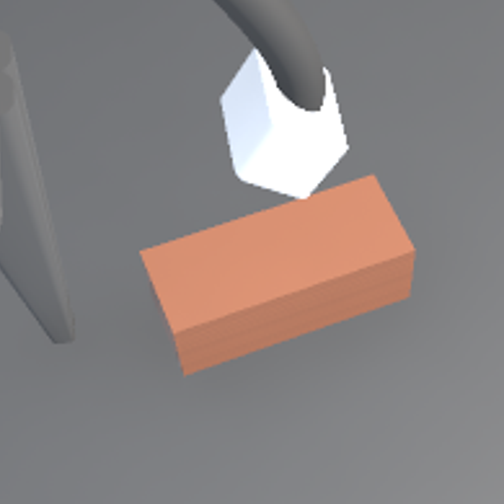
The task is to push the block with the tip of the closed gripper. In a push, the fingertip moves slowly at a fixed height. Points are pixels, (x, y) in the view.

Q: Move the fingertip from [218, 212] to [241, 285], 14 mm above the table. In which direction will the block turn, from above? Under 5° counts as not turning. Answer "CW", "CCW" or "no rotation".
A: CCW
